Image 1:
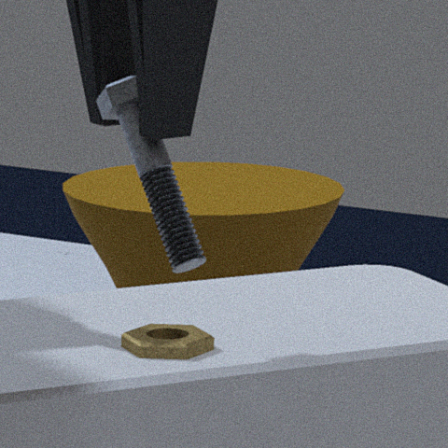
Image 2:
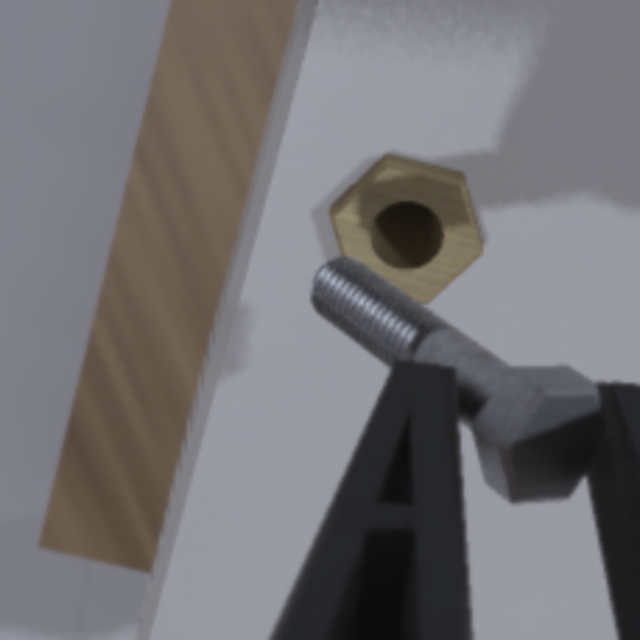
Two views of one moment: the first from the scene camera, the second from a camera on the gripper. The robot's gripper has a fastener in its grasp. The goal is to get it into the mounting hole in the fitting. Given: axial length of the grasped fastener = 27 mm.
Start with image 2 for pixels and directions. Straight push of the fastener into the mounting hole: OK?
No. Swing the fastener's back end 32 degrees left, pivoting on its tip. Shift the fastener 5.2 mm right. Then push it straight in.
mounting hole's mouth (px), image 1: [167, 333]
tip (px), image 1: [189, 266]
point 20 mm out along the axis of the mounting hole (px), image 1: [169, 191]
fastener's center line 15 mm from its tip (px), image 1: [153, 165]
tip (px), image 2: [336, 286]
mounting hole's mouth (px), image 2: [406, 235]
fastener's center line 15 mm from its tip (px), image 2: [448, 367]
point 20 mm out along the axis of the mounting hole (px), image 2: [406, 351]
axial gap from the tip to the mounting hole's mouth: 10.6 mm
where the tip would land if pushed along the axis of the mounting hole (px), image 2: [341, 229]
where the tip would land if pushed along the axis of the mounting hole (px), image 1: [188, 342]
